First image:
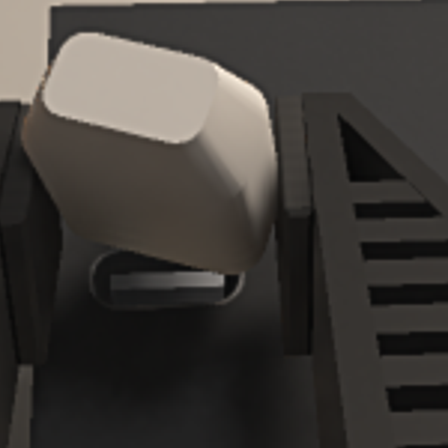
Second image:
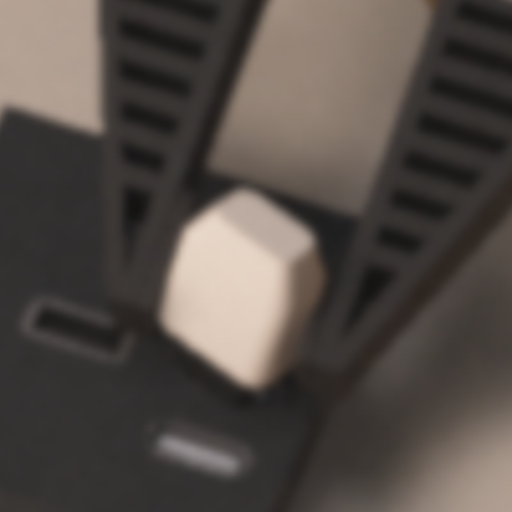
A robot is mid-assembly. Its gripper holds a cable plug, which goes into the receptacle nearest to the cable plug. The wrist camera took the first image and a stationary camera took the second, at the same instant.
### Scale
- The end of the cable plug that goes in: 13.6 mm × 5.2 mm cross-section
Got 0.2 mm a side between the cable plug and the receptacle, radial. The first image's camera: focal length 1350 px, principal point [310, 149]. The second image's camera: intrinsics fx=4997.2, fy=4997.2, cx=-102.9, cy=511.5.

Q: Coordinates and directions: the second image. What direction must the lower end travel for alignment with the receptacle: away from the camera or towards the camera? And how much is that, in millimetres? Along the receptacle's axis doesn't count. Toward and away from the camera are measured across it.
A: Away, 2.4 mm

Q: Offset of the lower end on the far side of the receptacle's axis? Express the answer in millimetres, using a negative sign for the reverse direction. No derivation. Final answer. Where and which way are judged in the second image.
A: -2.4

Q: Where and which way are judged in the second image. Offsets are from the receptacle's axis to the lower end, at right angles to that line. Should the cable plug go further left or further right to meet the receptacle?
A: right

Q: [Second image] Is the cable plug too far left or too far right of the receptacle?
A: left

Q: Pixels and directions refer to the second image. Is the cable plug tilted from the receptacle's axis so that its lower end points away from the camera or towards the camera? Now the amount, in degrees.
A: Towards, 1°

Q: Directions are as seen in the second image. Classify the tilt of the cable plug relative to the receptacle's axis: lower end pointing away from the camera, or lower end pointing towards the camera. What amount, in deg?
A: Towards, 1°

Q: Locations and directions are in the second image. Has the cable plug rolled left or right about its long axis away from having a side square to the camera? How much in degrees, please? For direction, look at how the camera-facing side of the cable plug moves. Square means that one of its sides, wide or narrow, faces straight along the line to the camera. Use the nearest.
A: Left, 23°

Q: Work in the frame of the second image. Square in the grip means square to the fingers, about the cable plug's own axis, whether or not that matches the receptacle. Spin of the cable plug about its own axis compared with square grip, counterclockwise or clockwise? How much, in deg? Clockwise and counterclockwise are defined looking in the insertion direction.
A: Clockwise, 19°

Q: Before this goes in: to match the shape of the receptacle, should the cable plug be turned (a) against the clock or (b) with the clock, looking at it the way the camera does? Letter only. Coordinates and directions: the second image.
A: a

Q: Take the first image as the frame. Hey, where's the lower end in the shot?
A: [187, 240]

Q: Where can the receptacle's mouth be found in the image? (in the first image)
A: [166, 276]

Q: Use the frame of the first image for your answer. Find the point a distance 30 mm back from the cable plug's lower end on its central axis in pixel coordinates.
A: [131, 89]

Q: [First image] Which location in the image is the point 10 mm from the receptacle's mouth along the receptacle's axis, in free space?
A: [160, 232]

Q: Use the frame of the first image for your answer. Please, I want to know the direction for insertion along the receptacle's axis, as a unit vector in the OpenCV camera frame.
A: [-0.04, 0.48, 0.88]

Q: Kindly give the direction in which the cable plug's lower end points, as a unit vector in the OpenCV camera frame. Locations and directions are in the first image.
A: [0.06, 0.44, 0.90]

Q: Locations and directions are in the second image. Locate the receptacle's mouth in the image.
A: [230, 379]

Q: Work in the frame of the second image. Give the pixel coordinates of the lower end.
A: [211, 378]

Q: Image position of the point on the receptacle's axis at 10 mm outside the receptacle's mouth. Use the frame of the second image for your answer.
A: [240, 330]

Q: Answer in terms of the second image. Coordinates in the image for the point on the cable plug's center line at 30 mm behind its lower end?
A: [264, 228]

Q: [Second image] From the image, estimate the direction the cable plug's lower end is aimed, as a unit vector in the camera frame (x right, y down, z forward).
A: [-0.18, 0.64, 0.75]

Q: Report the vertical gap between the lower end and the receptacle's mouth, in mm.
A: 2.2 mm

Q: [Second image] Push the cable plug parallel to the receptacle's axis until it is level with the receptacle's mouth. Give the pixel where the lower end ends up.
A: [209, 389]

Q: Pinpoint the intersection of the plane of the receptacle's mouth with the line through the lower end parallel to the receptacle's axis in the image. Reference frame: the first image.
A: [188, 249]

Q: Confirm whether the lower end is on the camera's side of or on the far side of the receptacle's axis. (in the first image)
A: Far side

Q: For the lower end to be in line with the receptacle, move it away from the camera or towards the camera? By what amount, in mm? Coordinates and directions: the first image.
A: Towards, 2.6 mm
